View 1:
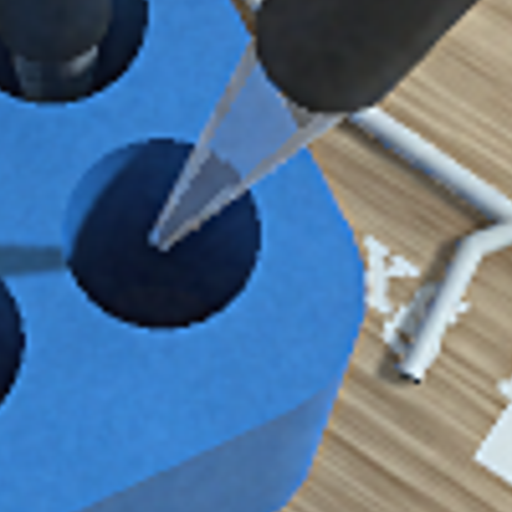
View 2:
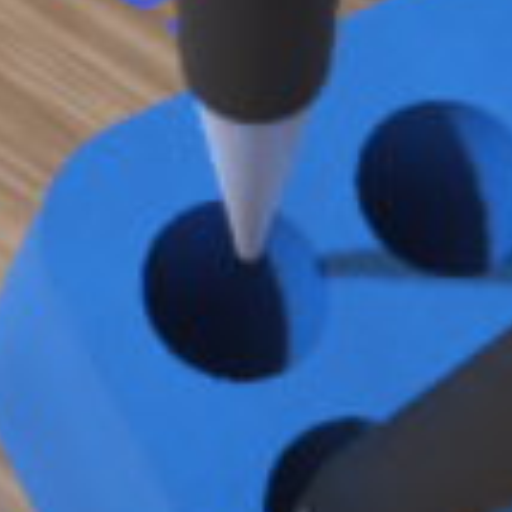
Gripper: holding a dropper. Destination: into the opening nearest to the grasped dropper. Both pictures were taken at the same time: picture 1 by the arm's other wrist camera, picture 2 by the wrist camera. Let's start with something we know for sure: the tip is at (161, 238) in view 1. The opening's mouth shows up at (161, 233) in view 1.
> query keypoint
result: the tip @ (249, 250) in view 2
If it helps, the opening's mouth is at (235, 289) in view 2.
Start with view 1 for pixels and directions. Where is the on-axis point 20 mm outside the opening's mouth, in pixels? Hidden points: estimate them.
(166, 161)

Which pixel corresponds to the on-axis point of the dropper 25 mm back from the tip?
(236, 150)

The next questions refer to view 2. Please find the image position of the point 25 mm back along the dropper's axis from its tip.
(251, 163)

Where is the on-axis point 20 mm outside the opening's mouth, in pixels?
(287, 228)

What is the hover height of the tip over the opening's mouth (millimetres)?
6

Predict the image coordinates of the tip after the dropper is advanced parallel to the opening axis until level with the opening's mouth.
(235, 267)

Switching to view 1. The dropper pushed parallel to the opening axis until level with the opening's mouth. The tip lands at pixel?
(160, 256)

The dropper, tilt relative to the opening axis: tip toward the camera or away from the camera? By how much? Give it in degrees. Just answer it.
0°

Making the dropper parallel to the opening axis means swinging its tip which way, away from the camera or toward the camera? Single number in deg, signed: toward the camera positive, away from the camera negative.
0

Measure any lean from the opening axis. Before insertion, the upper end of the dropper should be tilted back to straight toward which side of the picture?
Left

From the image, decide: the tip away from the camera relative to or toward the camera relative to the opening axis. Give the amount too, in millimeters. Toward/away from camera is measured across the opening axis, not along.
2 mm toward

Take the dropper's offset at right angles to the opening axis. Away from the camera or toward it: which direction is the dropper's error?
Toward the camera.
